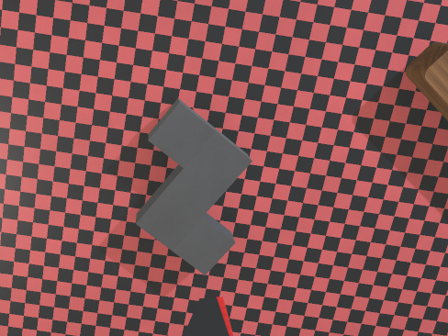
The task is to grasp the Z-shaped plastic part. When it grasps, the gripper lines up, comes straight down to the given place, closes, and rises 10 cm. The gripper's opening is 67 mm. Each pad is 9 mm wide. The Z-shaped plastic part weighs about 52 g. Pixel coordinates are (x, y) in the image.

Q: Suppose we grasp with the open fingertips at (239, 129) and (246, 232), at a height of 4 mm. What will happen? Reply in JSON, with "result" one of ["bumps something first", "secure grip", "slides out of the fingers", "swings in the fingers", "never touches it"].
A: {"result": "slides out of the fingers"}
